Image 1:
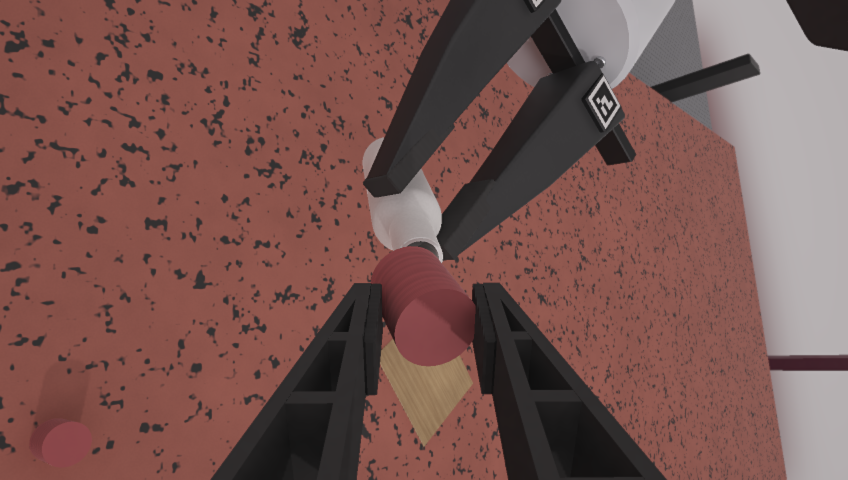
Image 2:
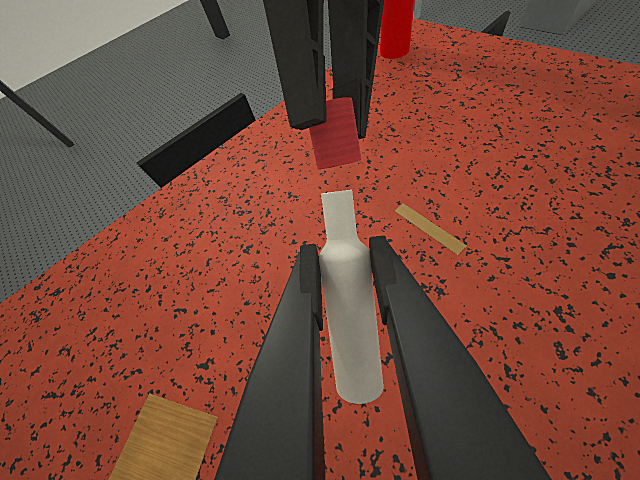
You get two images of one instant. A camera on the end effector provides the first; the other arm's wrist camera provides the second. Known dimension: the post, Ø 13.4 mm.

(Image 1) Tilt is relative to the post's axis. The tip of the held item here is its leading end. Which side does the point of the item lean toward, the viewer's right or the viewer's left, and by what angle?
The viewer's left, 9°

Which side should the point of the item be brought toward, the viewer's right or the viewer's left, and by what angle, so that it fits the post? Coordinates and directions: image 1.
The viewer's right, 9°

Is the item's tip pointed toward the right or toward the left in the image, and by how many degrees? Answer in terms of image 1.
Toward the left, 9°

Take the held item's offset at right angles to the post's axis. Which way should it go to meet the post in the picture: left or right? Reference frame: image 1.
Right

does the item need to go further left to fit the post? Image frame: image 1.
no
